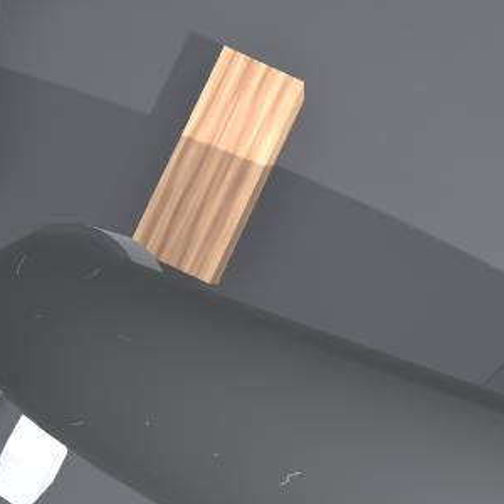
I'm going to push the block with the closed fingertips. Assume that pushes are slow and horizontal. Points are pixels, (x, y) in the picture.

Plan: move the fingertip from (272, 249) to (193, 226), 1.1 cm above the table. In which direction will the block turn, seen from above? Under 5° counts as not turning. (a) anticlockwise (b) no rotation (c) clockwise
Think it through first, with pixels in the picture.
In the picture, it goes mostly left.
The center of mass is at (220, 168).
The push's line passes below the center of mass.
Pushing left, below the center of mass, turns it clockwise.
Answer: c
